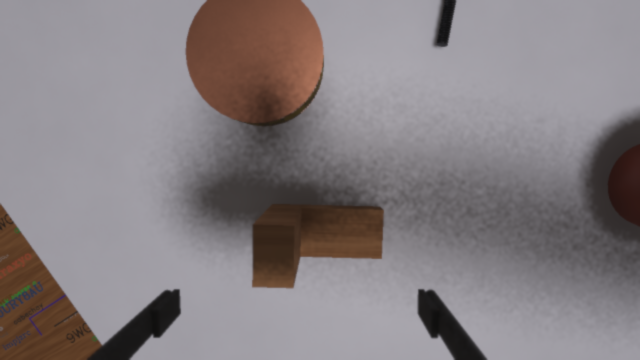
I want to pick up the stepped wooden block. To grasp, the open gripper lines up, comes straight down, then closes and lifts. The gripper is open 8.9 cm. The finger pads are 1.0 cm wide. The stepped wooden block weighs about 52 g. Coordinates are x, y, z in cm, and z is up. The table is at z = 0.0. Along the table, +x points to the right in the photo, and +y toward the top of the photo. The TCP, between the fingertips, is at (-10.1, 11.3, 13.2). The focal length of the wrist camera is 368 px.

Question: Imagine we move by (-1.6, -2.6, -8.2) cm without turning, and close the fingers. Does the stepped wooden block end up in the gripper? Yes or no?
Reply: No
